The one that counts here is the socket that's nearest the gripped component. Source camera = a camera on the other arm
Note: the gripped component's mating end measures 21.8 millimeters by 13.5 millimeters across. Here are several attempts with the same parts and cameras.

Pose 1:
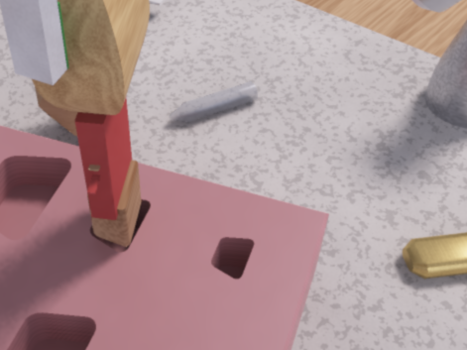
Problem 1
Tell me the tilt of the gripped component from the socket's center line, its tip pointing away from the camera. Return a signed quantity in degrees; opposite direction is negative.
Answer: 0

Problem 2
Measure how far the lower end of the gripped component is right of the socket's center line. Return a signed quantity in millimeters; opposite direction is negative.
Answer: -0.6

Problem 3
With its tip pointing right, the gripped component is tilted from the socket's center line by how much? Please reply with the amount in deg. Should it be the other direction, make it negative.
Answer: 0

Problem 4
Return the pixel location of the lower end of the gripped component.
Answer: [117, 220]

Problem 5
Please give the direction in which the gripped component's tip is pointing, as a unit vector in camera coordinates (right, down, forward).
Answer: [0.07, 0.67, 0.74]

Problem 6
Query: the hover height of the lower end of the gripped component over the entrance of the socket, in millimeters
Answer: 0.2

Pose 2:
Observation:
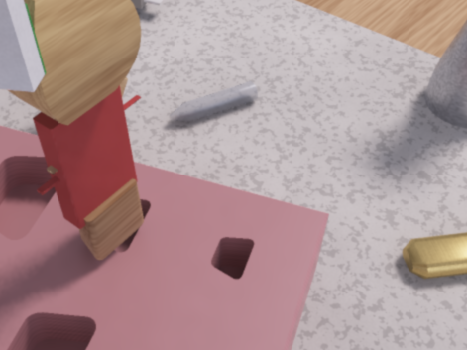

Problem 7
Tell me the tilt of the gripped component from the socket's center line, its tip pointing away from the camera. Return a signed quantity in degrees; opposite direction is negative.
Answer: -3

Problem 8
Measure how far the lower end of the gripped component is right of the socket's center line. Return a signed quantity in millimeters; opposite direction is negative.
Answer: -3.7

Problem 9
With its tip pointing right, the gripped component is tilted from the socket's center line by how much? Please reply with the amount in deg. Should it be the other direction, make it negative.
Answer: 3

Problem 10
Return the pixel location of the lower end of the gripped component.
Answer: [109, 232]

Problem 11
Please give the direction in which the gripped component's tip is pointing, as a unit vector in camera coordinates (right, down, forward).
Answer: [0.14, 0.69, 0.71]

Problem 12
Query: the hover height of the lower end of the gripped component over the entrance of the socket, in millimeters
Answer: 2.2

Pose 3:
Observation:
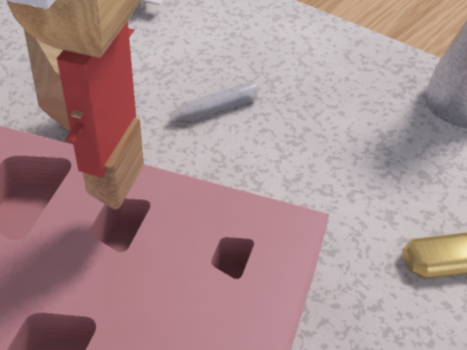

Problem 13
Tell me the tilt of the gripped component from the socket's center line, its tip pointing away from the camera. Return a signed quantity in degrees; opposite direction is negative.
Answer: 0

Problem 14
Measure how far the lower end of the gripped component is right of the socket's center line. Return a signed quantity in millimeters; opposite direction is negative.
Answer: 0.0

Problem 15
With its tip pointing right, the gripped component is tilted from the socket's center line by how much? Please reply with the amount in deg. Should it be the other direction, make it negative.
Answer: 0

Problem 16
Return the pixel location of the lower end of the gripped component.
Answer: [113, 181]

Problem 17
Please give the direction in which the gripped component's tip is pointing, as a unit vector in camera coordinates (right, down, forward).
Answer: [0.07, 0.67, 0.74]

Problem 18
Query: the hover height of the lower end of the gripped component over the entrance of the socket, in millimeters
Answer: 20.3
